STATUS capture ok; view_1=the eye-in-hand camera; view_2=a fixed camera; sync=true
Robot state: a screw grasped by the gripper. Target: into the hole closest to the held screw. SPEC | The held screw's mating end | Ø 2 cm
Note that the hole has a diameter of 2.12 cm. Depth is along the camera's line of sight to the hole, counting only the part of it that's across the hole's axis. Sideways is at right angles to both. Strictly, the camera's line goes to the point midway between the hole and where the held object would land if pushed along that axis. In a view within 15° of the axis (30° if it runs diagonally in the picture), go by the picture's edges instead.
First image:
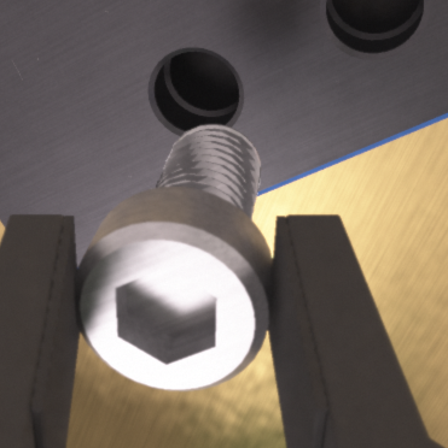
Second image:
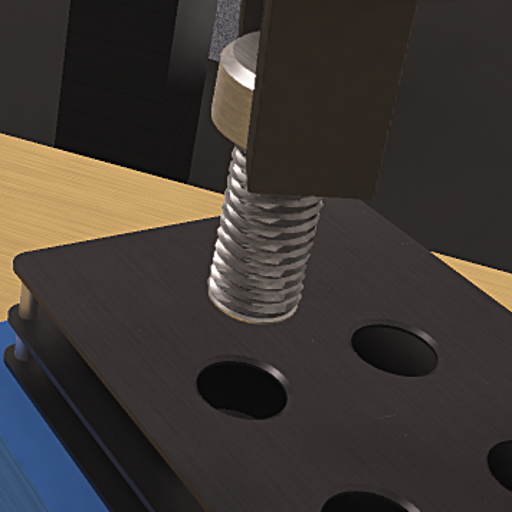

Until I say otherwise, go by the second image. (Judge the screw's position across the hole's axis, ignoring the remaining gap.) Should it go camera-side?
No.
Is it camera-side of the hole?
Yes.
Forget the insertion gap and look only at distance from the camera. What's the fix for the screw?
Move it away from the camera.
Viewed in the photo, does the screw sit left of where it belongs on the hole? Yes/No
Yes
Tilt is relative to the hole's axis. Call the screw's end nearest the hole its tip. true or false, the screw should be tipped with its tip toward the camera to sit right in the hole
true
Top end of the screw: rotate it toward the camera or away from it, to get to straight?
Away
